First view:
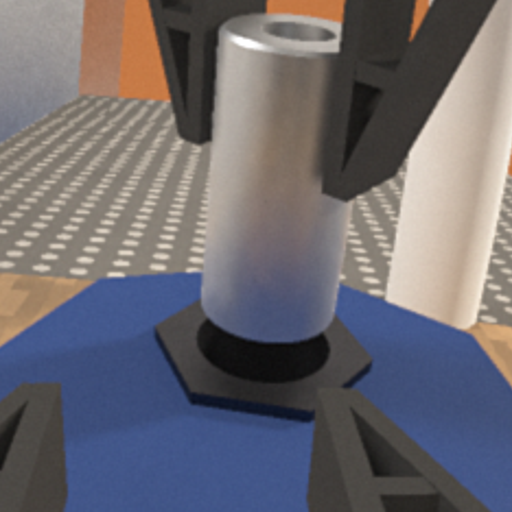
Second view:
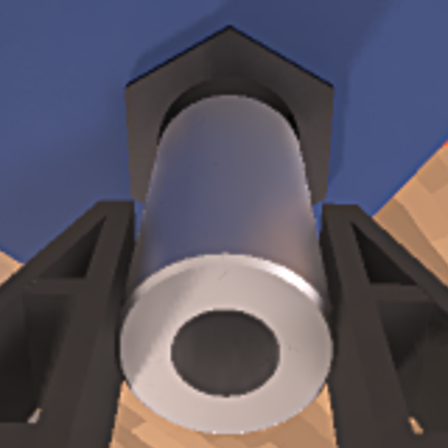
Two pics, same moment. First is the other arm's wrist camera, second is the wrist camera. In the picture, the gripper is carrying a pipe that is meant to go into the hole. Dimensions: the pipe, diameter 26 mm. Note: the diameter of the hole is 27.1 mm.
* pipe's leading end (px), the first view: [267, 303]
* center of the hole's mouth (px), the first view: [263, 341]
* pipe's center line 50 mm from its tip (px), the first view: [296, 54]
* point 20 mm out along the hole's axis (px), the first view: [274, 255]
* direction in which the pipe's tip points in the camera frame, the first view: [-0.04, 0.78, 0.63]
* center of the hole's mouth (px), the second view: [228, 145]
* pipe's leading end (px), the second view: [228, 164]
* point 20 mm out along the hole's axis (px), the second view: [227, 191]
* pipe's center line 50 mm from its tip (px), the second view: [225, 332]
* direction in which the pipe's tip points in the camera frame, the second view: [0.03, -0.45, 0.89]
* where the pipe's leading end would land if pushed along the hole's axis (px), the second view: [229, 144]
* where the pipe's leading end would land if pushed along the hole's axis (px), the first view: [262, 341]
